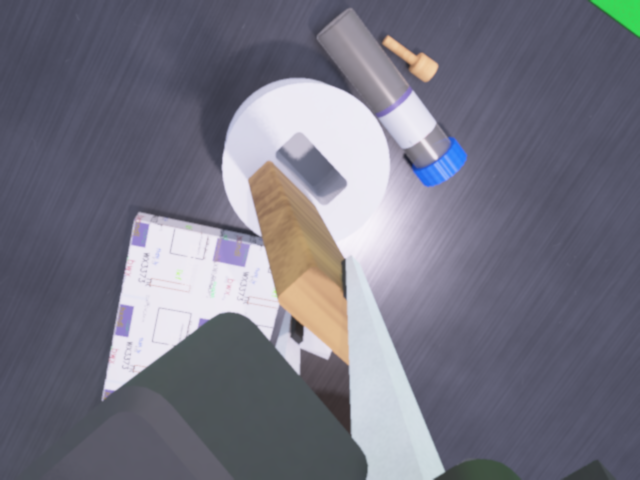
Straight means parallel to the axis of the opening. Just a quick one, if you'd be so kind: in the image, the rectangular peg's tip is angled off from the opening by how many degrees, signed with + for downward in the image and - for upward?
-4°
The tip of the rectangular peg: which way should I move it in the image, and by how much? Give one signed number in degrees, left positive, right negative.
-3°
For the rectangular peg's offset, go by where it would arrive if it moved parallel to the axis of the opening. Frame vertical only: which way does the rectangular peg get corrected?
Toward the top
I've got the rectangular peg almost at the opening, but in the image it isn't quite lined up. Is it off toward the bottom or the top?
bottom
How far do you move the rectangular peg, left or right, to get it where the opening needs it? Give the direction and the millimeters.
15.4 mm right
